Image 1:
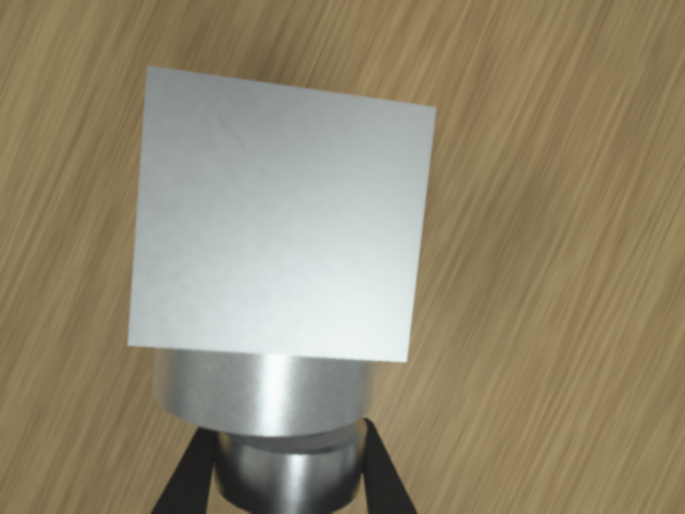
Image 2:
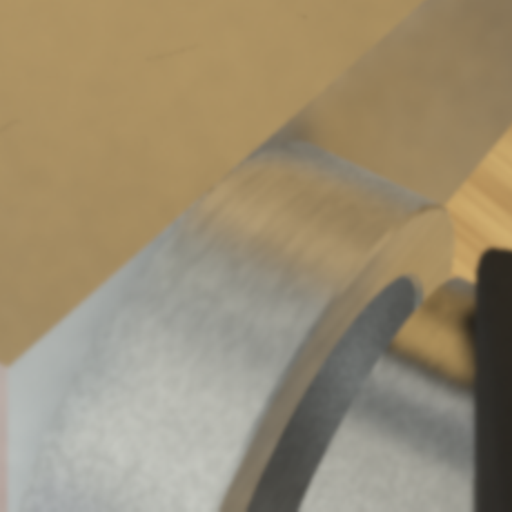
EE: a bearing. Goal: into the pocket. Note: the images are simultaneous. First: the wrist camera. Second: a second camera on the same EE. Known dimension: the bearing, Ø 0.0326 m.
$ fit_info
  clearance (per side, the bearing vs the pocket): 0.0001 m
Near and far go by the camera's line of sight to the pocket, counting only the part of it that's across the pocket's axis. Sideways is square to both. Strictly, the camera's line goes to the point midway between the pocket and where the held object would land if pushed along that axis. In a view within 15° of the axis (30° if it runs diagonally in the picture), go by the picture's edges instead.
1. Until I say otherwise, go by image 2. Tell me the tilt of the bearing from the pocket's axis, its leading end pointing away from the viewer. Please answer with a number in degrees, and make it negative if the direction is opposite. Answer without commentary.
1

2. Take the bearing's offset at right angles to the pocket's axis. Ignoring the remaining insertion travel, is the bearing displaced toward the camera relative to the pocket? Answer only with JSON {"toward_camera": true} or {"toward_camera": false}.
{"toward_camera": true}

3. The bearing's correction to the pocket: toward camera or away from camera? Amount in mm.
Away from camera, 7.1 mm.
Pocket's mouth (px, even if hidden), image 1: [266, 388]
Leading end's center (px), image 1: [293, 419]
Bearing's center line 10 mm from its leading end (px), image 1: [289, 463]
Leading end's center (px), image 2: [378, 448]
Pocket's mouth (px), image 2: [332, 443]
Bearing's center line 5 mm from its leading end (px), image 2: [428, 475]
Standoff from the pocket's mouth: 5.7 mm
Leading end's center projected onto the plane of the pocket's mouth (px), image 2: [323, 420]
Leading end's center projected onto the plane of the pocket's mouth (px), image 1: [296, 395]
